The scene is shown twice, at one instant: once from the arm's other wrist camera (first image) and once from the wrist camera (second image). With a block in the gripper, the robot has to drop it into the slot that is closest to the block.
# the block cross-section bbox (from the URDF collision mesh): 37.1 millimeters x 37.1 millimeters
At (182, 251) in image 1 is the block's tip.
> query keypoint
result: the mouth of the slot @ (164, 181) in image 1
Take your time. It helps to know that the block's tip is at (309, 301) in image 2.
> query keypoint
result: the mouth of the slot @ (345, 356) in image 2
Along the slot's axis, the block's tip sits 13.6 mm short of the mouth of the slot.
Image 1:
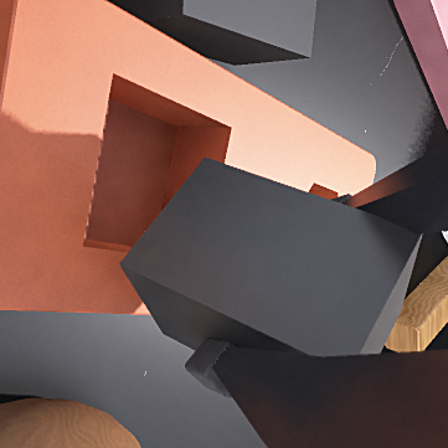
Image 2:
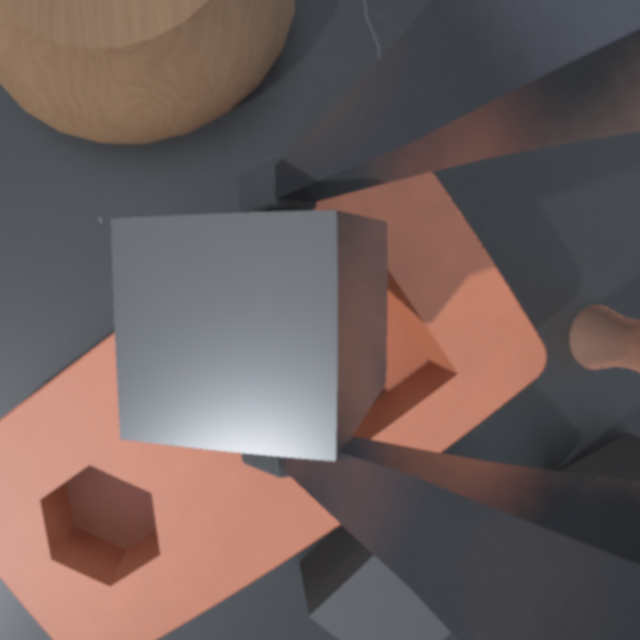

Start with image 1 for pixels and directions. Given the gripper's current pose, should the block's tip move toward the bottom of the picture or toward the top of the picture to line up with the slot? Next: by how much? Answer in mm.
up, 18.4 mm

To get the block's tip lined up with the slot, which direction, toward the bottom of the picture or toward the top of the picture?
up

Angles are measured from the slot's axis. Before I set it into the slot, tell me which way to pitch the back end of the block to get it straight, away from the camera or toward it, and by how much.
Toward the camera by 17.8°

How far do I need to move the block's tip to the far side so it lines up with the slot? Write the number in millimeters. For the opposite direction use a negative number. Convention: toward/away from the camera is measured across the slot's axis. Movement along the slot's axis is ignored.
0.3

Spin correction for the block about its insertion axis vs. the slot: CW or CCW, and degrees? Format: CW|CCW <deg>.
CCW 35.6

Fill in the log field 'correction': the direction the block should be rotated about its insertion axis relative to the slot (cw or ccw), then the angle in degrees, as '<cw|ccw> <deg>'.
ccw 35.6

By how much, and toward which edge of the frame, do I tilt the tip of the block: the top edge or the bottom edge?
9.2° toward the bottom edge

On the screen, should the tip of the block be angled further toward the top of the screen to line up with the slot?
No

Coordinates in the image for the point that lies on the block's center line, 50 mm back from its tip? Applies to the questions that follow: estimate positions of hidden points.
(349, 323)

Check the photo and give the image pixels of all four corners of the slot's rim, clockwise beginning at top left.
(113, 73), (231, 127), (203, 263), (82, 246)

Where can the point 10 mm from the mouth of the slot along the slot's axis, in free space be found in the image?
(186, 184)

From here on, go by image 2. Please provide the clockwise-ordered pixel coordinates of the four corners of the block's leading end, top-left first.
(234, 224), (387, 221), (386, 382), (237, 374)

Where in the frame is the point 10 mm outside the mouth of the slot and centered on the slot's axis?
(351, 361)

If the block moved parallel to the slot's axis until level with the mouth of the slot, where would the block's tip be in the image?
(304, 299)

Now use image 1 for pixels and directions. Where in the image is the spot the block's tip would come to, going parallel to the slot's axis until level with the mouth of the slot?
(152, 243)

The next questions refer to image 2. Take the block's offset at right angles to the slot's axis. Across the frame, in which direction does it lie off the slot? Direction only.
left

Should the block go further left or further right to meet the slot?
right

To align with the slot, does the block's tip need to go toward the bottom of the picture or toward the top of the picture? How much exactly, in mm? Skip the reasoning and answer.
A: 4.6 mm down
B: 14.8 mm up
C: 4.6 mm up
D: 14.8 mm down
D
